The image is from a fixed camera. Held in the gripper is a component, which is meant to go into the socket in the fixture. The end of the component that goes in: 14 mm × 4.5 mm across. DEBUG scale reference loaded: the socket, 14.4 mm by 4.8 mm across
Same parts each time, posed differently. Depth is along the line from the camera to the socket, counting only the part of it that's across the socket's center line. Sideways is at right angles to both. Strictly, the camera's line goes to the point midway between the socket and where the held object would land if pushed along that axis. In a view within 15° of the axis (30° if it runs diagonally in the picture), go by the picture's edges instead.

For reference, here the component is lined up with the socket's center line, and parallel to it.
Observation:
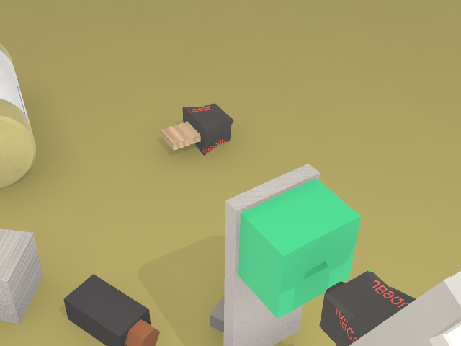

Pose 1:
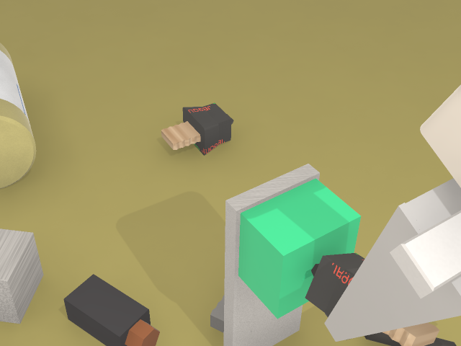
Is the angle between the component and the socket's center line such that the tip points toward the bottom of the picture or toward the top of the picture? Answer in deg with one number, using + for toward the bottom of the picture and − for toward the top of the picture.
8.2
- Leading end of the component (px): (319, 266)

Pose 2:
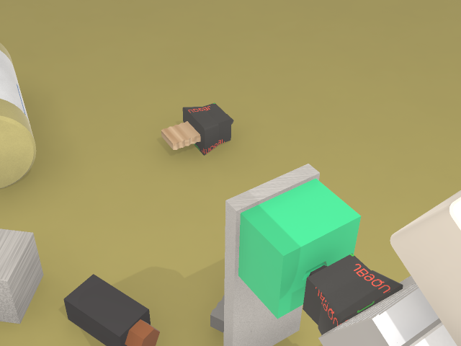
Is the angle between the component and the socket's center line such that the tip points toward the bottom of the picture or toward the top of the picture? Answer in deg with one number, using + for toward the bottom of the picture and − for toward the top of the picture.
-0.2
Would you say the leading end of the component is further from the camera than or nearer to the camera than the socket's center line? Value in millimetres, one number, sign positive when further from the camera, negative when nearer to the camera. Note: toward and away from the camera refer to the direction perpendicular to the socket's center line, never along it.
0.0
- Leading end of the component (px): (316, 271)

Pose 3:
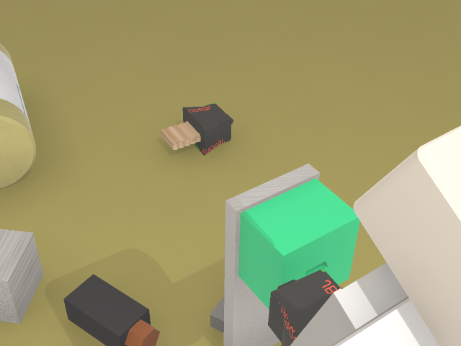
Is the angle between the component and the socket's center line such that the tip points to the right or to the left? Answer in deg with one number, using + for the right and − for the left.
3.4
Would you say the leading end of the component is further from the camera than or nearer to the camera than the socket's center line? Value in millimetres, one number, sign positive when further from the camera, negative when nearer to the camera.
-17.9
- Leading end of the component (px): (285, 285)

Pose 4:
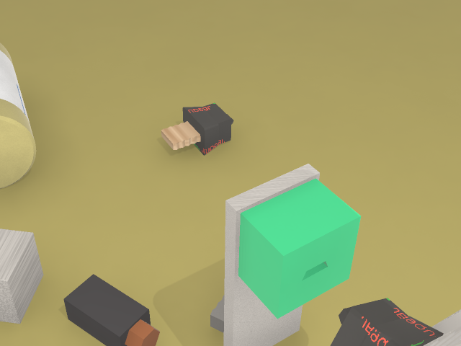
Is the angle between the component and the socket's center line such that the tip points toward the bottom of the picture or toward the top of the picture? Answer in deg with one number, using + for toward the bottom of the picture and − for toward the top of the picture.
1.8
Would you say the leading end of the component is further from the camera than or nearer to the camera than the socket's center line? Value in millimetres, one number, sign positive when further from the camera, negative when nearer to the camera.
-2.0
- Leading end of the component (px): (347, 310)

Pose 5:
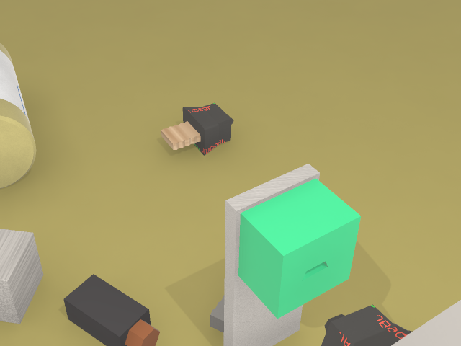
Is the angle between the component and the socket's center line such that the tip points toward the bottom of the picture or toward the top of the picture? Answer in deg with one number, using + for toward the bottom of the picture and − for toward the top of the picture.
0.0
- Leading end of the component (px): (334, 319)

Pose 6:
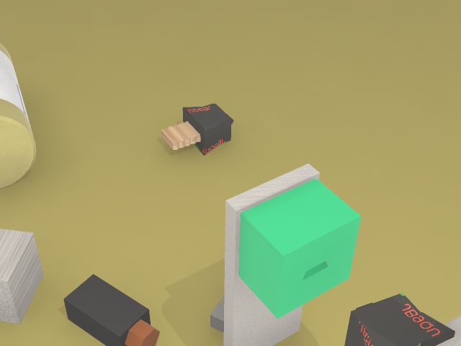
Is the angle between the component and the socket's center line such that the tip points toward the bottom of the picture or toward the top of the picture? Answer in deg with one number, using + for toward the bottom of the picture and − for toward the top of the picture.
-5.1
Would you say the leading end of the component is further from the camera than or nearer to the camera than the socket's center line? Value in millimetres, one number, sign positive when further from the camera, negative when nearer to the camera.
1.9
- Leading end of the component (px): (363, 308)

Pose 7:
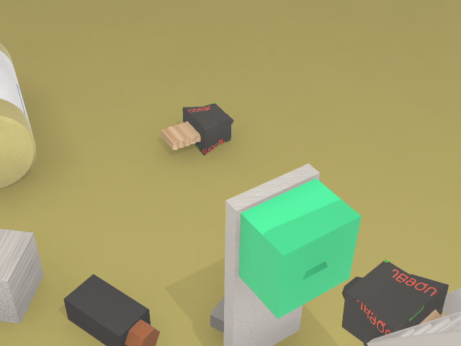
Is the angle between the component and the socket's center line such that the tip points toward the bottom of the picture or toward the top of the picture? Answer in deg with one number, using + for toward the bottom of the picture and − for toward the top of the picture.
9.2
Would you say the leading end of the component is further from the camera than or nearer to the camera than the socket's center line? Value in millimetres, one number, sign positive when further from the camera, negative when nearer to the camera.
-9.3
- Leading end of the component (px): (349, 284)
